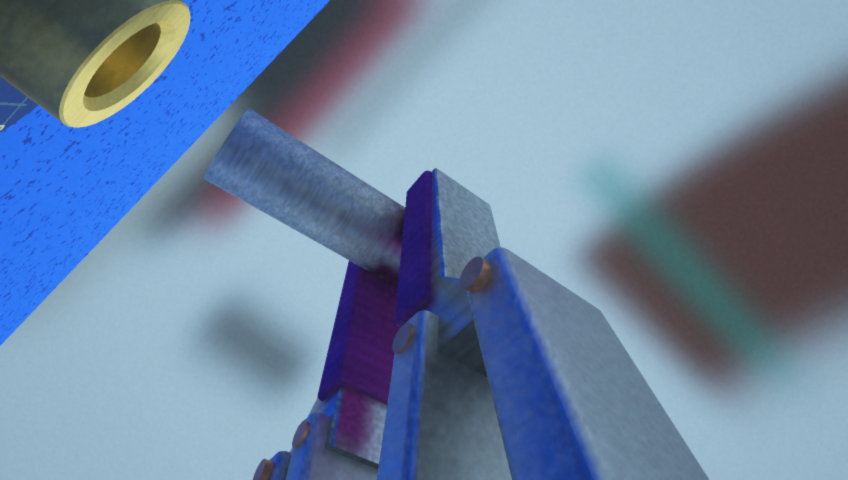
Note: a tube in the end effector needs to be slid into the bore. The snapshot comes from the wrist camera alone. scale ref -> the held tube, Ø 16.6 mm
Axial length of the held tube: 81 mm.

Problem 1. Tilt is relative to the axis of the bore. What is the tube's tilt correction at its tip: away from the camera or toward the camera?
The tip needs 3° away from the camera.
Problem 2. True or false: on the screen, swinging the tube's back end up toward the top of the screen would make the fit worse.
True
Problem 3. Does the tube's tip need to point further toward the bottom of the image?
No
